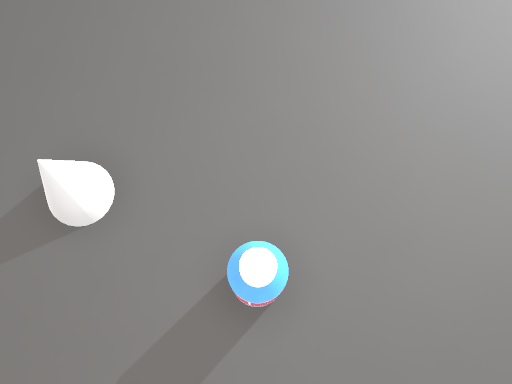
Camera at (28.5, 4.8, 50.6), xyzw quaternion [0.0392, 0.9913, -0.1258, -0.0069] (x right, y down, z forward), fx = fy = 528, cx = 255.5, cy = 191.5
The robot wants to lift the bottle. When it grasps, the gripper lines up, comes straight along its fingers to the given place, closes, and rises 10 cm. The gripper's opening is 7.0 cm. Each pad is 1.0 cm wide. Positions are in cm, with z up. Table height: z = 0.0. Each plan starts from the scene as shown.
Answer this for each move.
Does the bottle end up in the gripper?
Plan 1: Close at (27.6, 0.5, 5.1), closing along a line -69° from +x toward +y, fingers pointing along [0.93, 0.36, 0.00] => Yes.
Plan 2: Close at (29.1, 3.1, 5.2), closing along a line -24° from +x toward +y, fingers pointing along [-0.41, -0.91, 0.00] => No.
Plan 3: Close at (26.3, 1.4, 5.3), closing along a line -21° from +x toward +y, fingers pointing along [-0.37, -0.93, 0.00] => No.
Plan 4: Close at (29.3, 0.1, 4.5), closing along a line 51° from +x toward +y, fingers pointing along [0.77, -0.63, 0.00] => Yes.
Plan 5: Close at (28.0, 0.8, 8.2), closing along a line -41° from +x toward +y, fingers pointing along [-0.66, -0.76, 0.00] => Yes.
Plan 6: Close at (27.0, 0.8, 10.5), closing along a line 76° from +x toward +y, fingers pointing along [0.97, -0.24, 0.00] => No.
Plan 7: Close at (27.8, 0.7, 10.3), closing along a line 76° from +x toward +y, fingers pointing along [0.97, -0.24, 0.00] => Yes.
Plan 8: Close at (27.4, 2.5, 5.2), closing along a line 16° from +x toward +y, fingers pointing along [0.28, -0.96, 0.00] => No.
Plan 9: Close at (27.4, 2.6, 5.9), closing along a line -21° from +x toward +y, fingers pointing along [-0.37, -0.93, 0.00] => No.
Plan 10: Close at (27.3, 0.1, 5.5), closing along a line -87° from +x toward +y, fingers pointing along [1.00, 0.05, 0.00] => Yes.
